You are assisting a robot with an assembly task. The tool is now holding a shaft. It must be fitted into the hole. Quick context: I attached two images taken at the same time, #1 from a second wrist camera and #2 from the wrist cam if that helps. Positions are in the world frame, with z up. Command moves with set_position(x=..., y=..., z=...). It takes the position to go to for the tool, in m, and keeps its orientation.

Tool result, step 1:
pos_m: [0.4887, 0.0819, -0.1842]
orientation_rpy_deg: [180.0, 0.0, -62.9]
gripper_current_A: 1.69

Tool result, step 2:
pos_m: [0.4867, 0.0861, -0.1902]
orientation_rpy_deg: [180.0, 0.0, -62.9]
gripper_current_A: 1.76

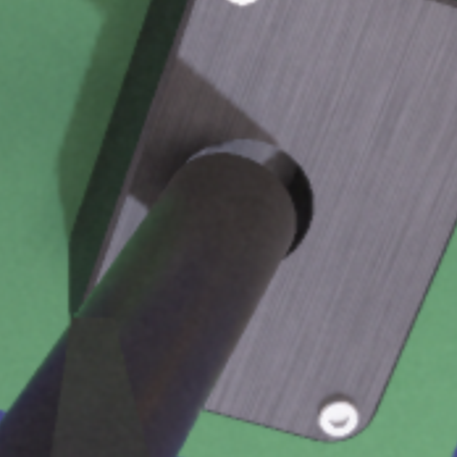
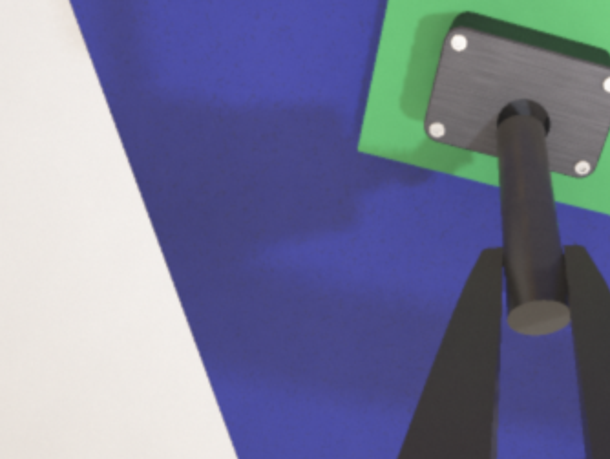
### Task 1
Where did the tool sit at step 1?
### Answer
[0.4887, 0.0819, -0.1842]
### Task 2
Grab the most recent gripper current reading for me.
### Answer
1.76 A
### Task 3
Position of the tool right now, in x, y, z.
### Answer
[0.4867, 0.0861, -0.1902]
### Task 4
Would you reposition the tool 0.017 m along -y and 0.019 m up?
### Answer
set_position(x=0.4867, y=0.0691, z=-0.1712)
